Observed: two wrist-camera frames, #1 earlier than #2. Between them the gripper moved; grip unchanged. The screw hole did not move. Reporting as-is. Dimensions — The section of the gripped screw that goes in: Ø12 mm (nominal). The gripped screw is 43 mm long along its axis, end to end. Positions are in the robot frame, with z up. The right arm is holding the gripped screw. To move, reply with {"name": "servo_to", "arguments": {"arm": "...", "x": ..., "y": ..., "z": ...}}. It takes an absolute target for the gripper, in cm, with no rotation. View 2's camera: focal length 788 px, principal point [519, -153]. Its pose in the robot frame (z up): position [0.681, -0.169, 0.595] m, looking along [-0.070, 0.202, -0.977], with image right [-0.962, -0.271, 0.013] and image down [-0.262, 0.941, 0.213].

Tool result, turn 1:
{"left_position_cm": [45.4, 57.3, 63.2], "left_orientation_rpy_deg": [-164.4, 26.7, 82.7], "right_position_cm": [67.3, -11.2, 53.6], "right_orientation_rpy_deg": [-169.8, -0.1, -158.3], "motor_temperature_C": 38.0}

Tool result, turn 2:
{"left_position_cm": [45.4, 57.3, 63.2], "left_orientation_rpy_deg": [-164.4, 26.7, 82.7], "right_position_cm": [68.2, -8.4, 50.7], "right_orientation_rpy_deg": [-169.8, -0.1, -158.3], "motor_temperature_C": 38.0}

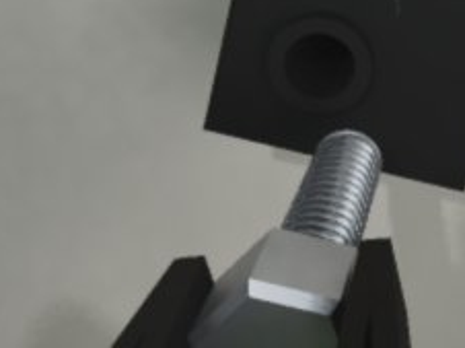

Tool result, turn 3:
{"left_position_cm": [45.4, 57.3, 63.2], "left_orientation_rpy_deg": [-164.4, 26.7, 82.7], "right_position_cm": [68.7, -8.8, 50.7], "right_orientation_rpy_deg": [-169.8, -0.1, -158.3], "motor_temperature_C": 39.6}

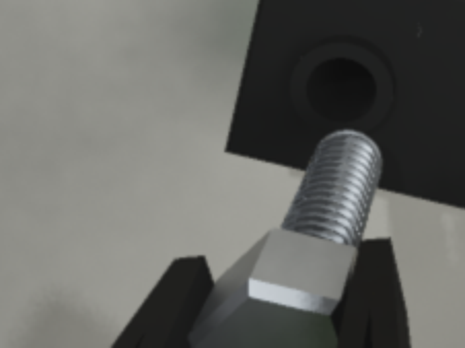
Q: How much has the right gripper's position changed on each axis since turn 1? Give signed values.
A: [1.4, 2.4, -2.9]
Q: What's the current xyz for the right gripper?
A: [68.7, -8.8, 50.7]
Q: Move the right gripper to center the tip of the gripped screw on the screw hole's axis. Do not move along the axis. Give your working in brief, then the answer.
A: Now at [68.7, -8.8, 50.7]
Move by [0.5, -0.6, 0.0]
x: 68.7 + 0.5 = 69.2
y: -8.8 - 0.6 = -9.4
z: 50.7 + 0.0 = 50.7
So: {"name": "servo_to", "arguments": {"arm": "right", "x": 69.2, "y": -9.4, "z": 50.7}}
